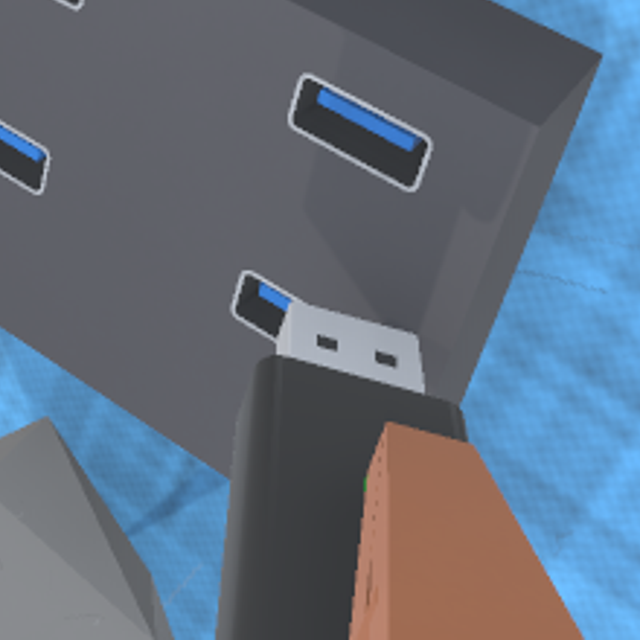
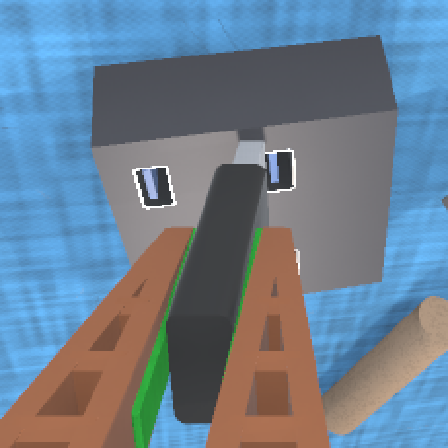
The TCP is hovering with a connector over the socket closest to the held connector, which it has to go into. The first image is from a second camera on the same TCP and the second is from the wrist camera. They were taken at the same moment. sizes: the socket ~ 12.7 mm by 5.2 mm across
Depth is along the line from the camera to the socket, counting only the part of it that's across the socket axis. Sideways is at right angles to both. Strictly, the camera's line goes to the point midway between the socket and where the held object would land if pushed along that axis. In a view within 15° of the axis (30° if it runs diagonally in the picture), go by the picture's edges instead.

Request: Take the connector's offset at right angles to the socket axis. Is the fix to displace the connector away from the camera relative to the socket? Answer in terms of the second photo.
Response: Yes

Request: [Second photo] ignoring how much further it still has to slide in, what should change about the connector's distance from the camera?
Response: make it farther

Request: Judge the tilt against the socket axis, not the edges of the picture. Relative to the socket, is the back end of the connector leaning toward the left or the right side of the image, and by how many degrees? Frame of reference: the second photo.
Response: Toward the left side, 10 degrees

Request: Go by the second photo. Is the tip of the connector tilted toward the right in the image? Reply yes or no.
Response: yes

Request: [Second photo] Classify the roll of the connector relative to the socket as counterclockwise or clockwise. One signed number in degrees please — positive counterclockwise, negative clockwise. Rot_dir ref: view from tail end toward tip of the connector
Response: 0

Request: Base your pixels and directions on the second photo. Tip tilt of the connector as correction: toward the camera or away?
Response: As correction, the tip should be tilted 27° toward the camera.

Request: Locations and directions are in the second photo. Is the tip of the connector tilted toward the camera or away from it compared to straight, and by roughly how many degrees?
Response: Away from the camera, 27°

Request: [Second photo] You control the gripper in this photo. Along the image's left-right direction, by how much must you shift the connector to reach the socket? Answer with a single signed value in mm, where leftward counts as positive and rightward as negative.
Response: -5 mm

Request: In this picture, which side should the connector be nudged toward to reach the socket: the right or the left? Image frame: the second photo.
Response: It should be nudged toward the right.
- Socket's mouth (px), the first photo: (295, 325)
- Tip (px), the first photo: (347, 337)
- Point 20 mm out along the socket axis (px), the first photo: (175, 449)
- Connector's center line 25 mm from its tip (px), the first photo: (354, 527)
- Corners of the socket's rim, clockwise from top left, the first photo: (246, 271), (359, 339), (344, 380), (233, 312)
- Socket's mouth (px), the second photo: (278, 171)
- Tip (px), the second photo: (253, 170)
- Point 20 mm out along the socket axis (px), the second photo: (291, 270)
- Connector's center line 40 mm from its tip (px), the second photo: (213, 325)
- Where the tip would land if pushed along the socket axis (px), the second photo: (251, 156)
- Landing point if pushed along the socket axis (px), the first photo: (362, 320)
